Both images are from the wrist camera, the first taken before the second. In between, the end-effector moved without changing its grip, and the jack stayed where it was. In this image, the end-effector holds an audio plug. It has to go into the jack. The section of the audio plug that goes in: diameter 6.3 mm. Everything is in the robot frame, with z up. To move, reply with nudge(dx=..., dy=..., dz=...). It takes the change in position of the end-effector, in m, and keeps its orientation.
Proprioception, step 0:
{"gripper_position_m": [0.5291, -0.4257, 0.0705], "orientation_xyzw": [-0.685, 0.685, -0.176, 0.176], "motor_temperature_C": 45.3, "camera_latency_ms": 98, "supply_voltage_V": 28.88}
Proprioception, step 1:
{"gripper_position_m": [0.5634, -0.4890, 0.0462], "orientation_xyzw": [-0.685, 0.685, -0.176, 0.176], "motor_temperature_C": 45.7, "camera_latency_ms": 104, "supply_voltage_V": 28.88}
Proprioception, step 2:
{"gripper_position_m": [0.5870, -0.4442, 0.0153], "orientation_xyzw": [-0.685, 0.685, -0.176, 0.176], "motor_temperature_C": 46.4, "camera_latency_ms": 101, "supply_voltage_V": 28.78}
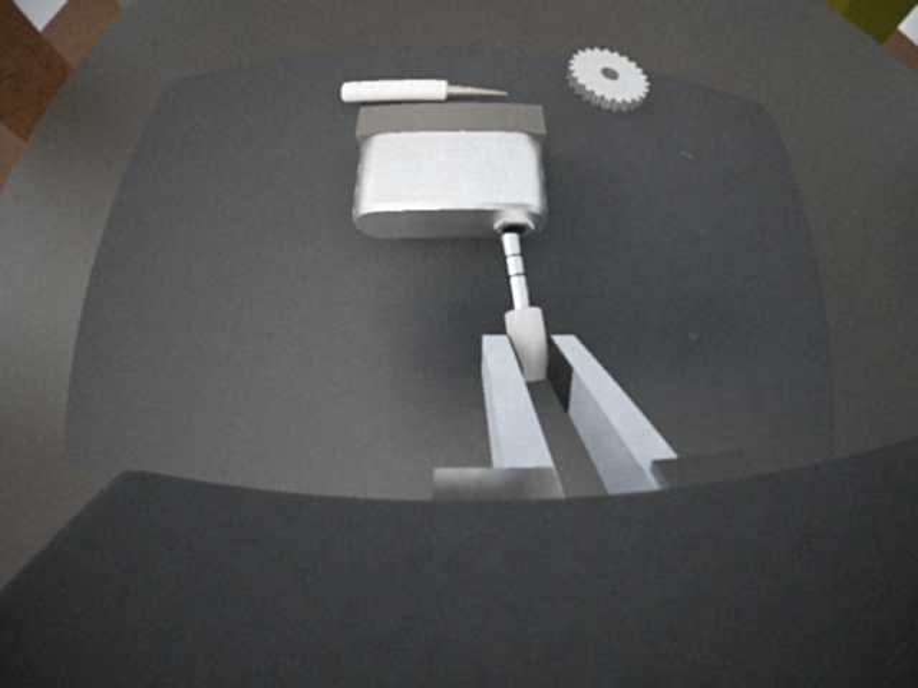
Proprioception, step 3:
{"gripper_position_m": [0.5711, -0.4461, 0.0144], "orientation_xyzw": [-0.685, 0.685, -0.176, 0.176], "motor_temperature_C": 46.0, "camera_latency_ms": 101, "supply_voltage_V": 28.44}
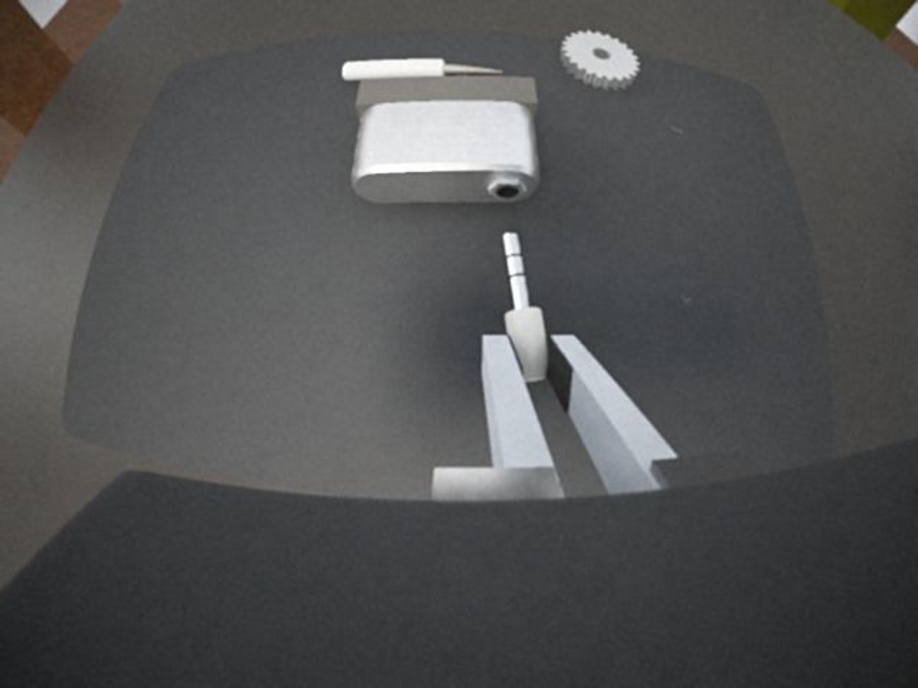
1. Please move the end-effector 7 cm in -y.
nudge(dx=0.0000, dy=-0.0700, dz=0.0000)
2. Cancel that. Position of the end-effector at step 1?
[0.5634, -0.4890, 0.0462]
